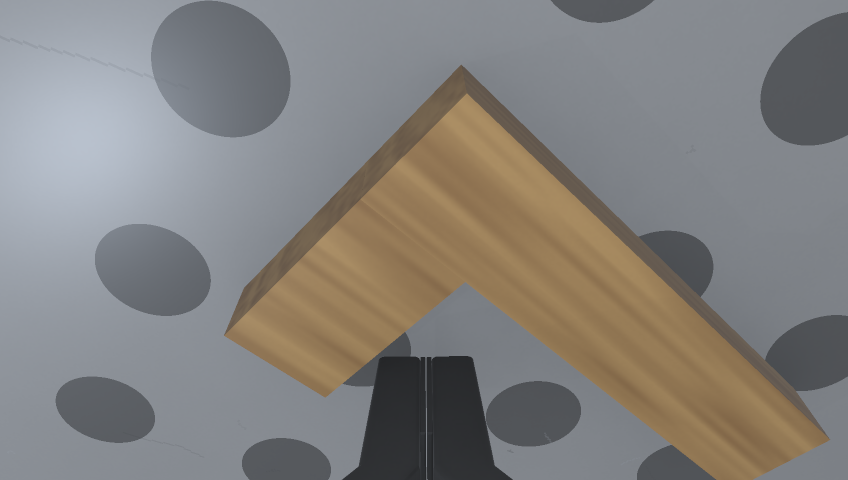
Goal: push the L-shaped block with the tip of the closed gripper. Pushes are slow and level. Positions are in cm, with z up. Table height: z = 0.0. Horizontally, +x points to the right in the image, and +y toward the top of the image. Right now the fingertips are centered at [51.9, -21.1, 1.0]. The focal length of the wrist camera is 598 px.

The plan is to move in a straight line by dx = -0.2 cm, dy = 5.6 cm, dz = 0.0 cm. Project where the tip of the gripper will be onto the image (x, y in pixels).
[417, 167]

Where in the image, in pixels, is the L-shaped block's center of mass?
[547, 304]

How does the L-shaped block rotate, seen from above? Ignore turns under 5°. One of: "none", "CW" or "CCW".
CW

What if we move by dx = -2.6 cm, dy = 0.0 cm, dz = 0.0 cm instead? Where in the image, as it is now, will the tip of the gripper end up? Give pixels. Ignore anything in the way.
[310, 393]

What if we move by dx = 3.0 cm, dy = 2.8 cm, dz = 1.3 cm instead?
[594, 336]

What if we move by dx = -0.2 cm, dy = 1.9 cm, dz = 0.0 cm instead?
[417, 329]
